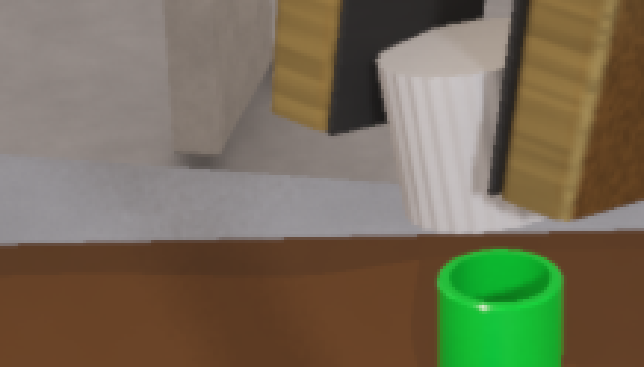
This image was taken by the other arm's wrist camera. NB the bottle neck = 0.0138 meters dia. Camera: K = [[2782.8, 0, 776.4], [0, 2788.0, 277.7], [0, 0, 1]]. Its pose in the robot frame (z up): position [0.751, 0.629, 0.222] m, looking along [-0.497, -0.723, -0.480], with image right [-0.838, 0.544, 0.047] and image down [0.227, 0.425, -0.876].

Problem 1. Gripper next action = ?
Tilt the grasped cap's top 9 degrees right and 8 degrees towards the camera, pivoting on its bottom. Shift the grasped cap 1.1 mm away from the camera. Then guide it straight on.

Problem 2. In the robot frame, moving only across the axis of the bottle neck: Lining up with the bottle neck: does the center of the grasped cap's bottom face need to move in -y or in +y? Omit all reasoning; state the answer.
-y

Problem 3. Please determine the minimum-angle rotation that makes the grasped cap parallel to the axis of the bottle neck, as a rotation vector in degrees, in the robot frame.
[-11, -4, 0]

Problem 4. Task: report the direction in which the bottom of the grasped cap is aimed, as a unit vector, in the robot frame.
[-0.07, 0.19, -0.98]
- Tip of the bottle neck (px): (500, 277)
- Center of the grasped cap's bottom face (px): (498, 198)
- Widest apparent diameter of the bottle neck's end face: 124 px
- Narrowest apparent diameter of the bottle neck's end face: 60 px
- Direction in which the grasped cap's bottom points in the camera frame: [0.12, 0.92, 0.37]
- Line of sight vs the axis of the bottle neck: 61 degrees
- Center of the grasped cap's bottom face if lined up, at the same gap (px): (500, 193)
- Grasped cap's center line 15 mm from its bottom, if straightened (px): (498, 72)
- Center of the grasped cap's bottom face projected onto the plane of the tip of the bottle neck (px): (498, 282)
